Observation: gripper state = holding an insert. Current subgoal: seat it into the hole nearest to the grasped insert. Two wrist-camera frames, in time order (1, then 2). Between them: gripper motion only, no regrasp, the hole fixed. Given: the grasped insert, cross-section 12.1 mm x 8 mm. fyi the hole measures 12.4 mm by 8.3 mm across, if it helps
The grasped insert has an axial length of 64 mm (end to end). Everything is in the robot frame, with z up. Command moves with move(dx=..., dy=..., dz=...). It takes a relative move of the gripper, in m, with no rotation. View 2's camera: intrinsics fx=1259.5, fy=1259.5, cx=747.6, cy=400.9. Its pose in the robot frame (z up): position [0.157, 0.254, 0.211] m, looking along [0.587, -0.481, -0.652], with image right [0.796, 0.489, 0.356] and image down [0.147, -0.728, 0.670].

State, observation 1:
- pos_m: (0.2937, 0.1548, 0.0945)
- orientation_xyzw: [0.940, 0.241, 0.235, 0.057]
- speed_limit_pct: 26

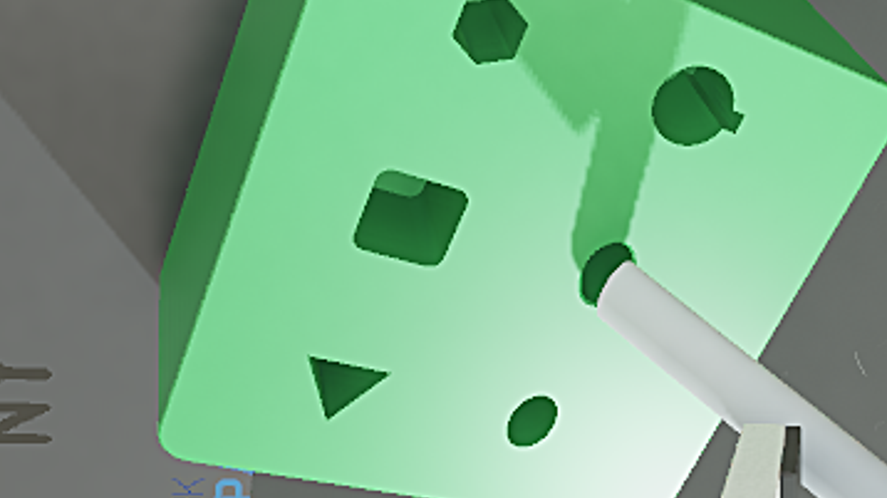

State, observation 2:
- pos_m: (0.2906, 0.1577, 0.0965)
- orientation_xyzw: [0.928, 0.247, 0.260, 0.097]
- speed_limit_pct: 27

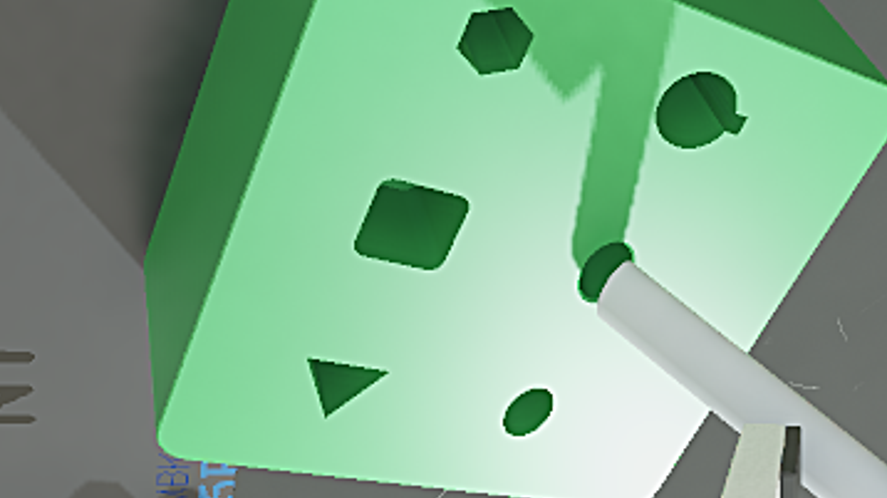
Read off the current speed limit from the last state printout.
27%
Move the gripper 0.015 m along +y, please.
move(dx=0.0000, dy=0.0150, dz=0.0000)
